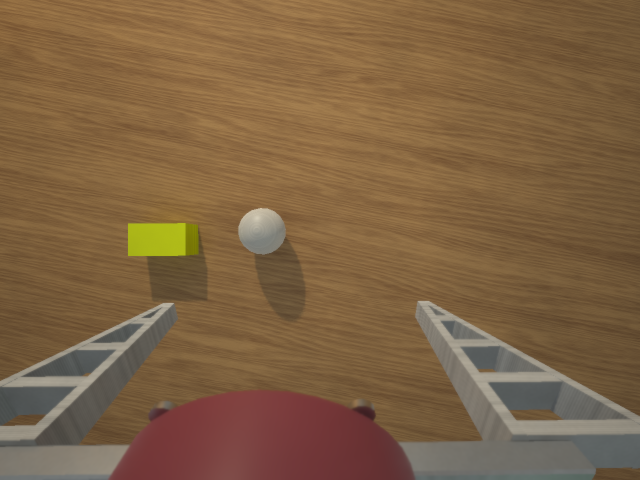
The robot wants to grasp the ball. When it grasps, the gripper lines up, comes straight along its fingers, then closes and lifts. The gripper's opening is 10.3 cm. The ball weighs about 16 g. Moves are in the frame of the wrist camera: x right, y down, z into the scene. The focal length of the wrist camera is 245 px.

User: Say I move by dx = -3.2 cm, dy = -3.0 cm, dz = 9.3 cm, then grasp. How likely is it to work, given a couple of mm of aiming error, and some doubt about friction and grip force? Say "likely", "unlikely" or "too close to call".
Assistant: likely
